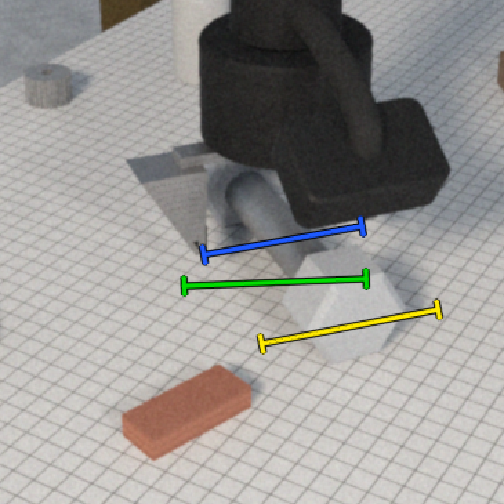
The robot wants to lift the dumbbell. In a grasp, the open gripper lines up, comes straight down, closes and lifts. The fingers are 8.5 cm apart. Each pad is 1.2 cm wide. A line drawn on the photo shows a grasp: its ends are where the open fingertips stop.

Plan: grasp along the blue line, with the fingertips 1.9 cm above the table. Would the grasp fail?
No
